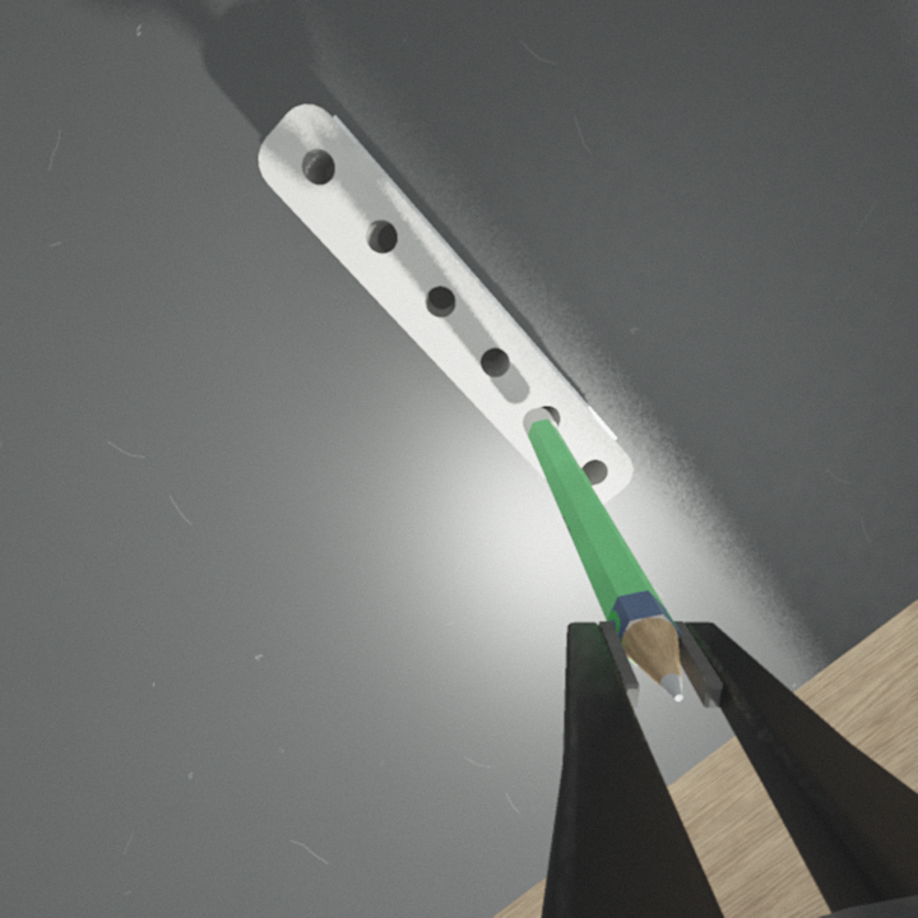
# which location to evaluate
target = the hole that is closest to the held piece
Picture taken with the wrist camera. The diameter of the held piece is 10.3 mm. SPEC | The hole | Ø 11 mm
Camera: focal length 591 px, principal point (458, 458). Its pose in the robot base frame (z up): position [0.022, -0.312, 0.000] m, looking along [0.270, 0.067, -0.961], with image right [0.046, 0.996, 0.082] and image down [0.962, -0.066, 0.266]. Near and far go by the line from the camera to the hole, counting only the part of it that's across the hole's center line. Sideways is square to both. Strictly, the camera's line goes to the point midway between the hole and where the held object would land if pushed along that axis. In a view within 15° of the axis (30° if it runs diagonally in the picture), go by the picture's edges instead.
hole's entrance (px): (546, 419)
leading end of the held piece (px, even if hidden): (536, 421)
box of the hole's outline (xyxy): [531, 405, 561, 433]
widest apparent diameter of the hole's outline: 30 px
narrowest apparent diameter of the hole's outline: 28 px
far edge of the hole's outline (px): (553, 431)
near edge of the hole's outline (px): (539, 407)
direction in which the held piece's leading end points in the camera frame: [-0.03, -0.35, 0.94]
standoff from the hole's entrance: 14 mm
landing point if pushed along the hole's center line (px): (531, 411)
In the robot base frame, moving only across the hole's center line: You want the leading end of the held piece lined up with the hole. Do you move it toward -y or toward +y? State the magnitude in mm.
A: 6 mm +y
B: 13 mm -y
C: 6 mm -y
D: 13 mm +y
A
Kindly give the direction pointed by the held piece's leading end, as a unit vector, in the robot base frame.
[-0.09, 0.06, -0.99]
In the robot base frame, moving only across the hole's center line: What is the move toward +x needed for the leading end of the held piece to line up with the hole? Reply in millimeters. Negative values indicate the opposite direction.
3
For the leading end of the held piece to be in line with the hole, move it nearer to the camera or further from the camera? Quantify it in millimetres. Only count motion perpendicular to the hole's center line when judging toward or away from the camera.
6 mm further
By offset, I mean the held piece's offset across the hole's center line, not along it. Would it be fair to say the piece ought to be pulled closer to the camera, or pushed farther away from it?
pushed
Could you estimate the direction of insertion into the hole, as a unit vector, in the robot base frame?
[-0.06, 0.07, -1.00]
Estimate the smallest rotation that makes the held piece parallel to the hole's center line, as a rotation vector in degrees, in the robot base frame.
[1, -1, 0]
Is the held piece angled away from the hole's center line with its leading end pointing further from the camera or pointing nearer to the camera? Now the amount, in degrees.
2° nearer
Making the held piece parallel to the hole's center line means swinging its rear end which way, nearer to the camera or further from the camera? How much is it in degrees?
2° nearer
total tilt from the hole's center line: 2°
